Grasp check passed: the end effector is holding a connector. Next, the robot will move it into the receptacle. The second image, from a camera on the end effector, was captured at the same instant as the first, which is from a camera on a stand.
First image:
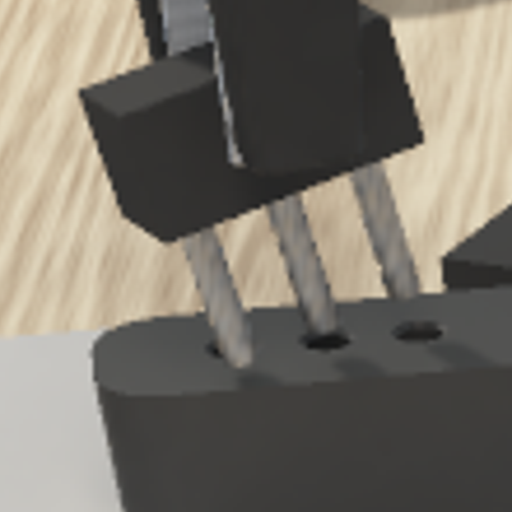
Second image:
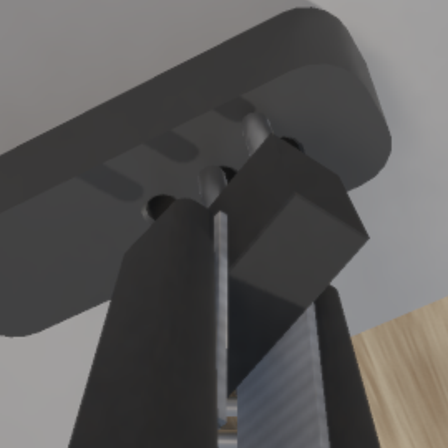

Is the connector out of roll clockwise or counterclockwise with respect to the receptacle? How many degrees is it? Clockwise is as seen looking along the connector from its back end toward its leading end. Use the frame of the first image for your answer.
23 degrees counterclockwise
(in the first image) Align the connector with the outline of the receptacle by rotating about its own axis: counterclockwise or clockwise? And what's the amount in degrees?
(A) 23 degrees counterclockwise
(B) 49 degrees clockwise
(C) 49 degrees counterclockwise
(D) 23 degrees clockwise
D
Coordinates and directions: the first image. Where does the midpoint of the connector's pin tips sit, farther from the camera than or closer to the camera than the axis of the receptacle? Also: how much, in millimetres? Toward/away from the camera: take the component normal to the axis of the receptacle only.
4 mm closer
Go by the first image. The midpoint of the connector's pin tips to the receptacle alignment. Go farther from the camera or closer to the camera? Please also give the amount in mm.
4 mm farther
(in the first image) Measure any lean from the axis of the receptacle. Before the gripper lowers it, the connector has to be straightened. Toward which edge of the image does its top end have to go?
Right
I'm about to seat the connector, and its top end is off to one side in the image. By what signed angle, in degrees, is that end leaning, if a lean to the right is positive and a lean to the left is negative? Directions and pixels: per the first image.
-8°
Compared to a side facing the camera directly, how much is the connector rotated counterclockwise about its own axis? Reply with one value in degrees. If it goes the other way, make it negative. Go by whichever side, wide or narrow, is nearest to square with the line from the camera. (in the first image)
19
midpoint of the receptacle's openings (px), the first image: (327,339)
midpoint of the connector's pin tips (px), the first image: (323,325)
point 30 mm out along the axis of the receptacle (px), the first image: (287,110)
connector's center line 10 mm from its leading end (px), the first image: (299,252)
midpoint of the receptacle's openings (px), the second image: (222,183)
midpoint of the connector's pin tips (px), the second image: (211,177)
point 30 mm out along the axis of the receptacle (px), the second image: (226,307)
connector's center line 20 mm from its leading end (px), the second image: (227,247)
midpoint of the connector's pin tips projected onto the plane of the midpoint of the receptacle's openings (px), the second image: (211,165)
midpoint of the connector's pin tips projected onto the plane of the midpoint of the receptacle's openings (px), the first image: (328,351)
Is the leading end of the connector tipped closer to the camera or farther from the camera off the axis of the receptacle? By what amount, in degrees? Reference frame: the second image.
5 degrees farther
